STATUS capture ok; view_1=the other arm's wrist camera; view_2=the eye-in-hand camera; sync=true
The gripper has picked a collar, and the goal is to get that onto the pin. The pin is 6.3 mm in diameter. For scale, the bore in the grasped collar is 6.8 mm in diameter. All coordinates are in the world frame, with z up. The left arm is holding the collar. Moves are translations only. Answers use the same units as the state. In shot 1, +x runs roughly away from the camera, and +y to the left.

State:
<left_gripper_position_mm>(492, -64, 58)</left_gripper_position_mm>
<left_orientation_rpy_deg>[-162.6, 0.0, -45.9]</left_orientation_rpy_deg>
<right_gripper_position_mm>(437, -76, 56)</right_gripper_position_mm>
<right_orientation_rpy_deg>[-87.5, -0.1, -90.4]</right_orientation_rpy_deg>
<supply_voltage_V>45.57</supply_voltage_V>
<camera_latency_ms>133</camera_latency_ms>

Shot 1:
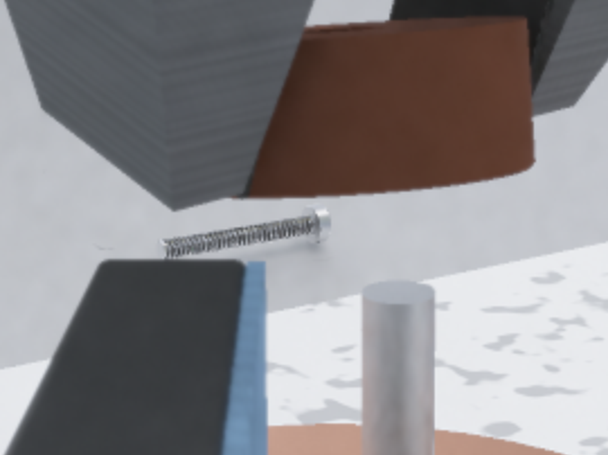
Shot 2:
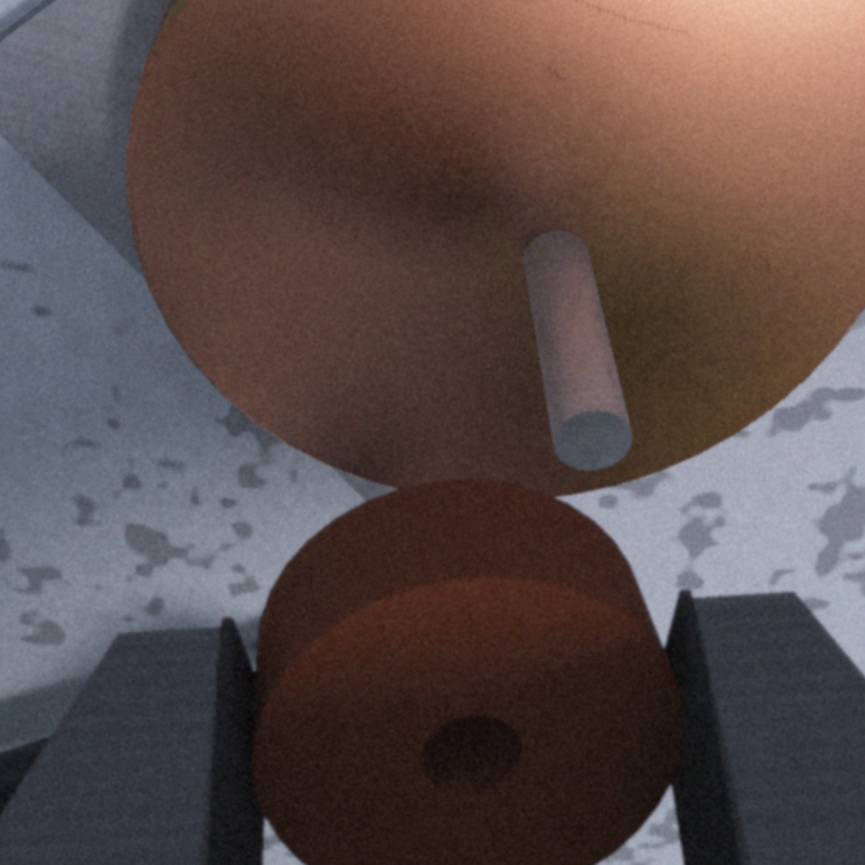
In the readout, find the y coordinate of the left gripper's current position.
-64 mm

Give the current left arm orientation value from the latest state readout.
[-162.6, 0.0, -45.9]
